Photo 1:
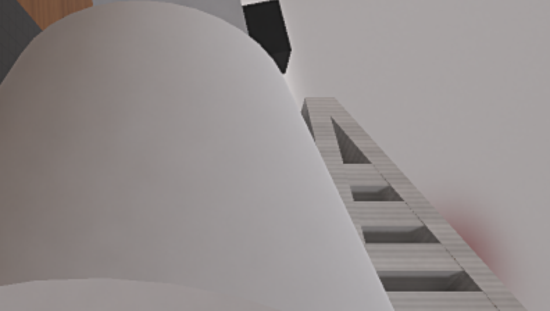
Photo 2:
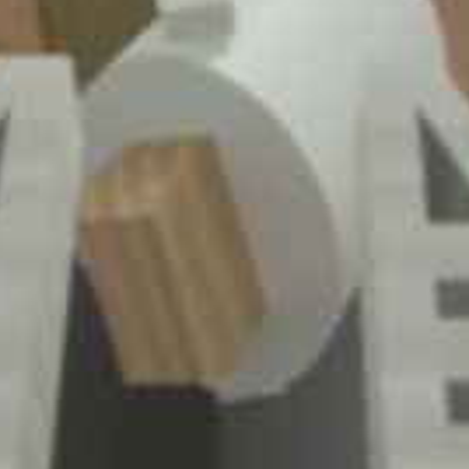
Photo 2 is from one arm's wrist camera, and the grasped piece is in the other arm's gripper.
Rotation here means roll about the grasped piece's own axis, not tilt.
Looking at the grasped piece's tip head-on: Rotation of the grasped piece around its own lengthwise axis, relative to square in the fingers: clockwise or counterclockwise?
counterclockwise
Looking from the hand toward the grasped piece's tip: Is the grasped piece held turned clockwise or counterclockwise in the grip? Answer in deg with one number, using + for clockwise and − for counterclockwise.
9.7
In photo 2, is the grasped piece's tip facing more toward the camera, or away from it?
toward
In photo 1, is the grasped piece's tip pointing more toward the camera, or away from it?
away
